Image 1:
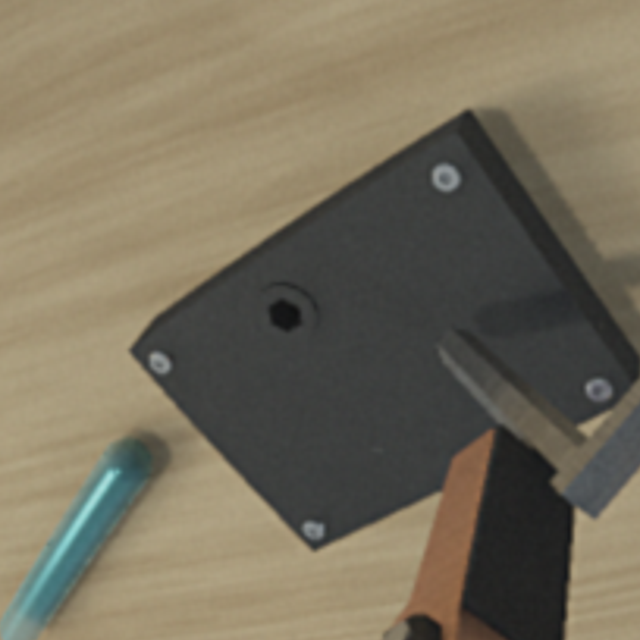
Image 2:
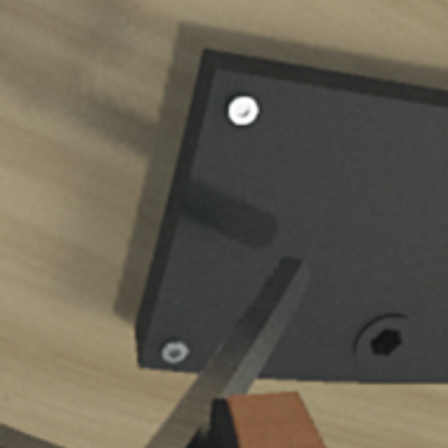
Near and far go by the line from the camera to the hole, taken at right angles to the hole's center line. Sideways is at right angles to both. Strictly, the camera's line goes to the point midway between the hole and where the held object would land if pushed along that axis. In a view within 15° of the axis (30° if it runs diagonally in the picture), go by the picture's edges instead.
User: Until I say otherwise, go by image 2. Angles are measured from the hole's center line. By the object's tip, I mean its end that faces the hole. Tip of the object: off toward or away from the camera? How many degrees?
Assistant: Away, 21°

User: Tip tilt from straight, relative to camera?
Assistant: 21° away from the camera.

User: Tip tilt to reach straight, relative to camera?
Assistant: 21° toward the camera.

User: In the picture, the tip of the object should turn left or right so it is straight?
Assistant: left

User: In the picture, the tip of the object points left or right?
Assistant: right

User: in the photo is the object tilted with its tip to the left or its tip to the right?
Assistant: right

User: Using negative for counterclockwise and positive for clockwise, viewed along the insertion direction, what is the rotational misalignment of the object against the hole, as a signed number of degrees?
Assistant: -10°

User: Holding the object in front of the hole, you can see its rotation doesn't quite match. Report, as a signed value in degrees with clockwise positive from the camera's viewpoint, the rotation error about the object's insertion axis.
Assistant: -10 degrees

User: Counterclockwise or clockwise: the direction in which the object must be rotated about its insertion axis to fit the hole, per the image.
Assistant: clockwise

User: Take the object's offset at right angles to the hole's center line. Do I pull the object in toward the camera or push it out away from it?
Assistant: Push it out away from the camera, 31.6 mm.

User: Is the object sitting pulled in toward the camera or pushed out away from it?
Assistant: Pulled in toward the camera, 31.6 mm.

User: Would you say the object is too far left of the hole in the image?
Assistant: Yes

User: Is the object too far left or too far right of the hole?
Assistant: left
